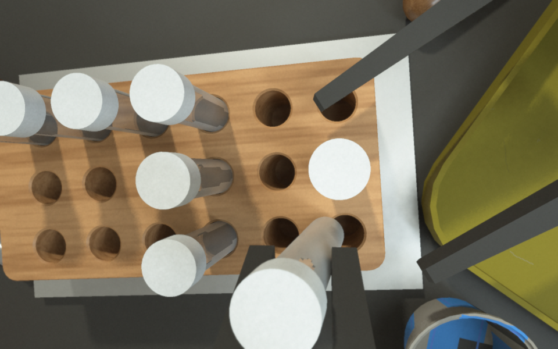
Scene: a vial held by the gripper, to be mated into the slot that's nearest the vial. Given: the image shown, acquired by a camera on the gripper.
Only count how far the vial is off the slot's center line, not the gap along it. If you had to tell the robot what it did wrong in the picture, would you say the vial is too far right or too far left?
I'd say it's too far left.

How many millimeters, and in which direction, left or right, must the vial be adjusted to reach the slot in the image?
7.4 mm, right

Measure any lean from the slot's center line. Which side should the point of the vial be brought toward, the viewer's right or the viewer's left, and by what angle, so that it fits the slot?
The viewer's left, 3.0°

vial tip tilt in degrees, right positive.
3.0

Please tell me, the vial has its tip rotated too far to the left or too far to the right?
Too far to the right.
